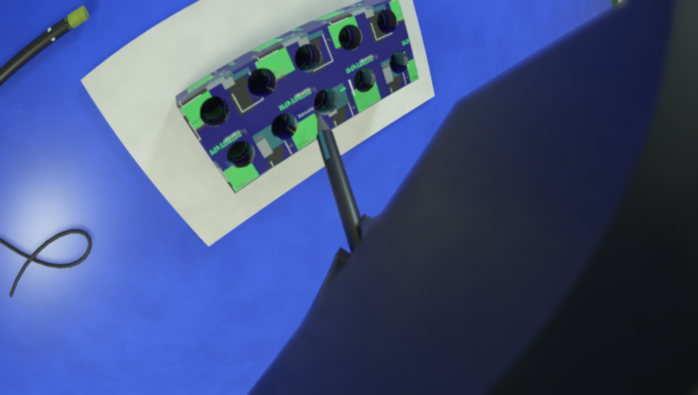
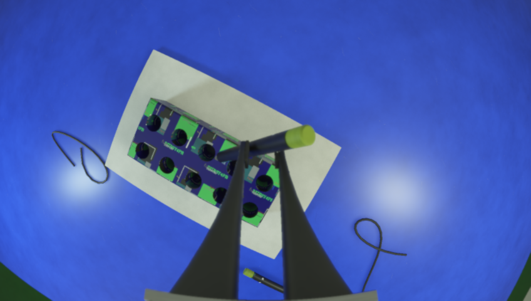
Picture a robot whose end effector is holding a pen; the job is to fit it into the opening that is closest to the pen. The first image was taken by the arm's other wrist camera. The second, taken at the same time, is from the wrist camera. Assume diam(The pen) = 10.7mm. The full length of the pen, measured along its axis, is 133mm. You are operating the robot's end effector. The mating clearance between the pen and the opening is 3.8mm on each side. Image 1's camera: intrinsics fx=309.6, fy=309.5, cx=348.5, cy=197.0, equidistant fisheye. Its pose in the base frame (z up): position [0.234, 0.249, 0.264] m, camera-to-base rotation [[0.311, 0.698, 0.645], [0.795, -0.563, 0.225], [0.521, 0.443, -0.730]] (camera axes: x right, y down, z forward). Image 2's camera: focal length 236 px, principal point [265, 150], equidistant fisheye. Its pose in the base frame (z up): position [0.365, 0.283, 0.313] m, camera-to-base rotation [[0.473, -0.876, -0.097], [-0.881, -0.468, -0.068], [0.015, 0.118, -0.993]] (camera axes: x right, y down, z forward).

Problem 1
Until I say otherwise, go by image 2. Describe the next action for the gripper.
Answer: Swing the pen's rear end 32° left and 12° down in the image, pivoting on its leading end. Move the pen 9.2 mm left and 5.0 mm up in the image. Then push it straight in.
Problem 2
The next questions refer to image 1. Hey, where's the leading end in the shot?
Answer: [317, 111]
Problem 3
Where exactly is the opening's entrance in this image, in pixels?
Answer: [326, 101]
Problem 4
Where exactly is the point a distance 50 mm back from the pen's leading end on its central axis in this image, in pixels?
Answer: [337, 177]
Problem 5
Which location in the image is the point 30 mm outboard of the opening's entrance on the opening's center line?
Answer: [350, 111]
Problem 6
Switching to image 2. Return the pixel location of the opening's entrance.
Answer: [206, 152]
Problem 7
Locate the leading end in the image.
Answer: [214, 158]
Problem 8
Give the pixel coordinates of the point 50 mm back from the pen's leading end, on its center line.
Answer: [236, 153]
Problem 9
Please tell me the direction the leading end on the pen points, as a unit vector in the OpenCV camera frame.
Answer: [-0.53, 0.12, 0.84]
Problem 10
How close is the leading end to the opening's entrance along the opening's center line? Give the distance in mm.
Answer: 6.2 mm
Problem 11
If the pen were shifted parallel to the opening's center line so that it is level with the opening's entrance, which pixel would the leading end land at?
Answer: [215, 157]
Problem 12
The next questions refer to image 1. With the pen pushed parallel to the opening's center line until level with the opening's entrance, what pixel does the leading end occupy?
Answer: [313, 109]
